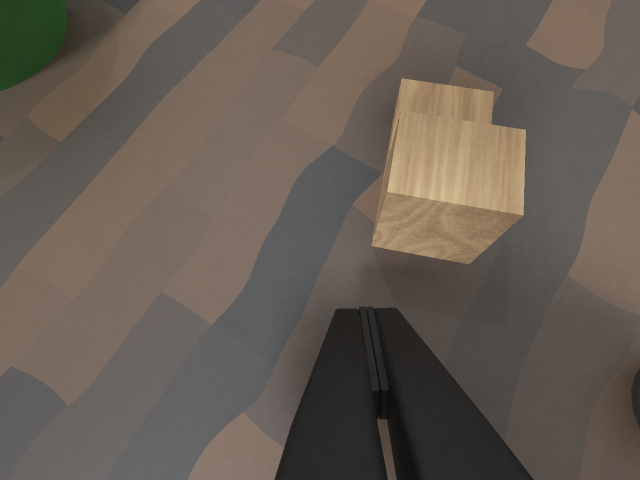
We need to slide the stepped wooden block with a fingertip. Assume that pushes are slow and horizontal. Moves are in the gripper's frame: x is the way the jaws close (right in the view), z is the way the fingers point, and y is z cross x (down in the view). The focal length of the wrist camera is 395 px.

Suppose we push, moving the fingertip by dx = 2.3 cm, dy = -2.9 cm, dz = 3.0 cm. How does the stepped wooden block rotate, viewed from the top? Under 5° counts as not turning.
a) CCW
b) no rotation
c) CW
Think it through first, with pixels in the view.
The push goes from [365, 319] to [423, 202].
In the view, it goes mostly up.
The center of mass is at [438, 174]. Projected to the push's height, it's at [447, 156].
The push's line passes through the center of mass.
Pushing up, through the center of mass, slides it with almost no turn.
Answer: b

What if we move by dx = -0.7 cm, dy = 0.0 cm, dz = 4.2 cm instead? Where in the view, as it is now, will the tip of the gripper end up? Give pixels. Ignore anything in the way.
[338, 257]

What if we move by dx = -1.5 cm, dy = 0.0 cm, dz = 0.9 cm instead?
[319, 304]

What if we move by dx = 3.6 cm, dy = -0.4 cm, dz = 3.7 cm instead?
[447, 252]

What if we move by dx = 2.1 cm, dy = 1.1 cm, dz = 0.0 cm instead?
[427, 344]

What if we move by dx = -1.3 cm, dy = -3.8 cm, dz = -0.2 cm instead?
[322, 212]

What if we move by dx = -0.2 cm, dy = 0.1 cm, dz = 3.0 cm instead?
[353, 274]
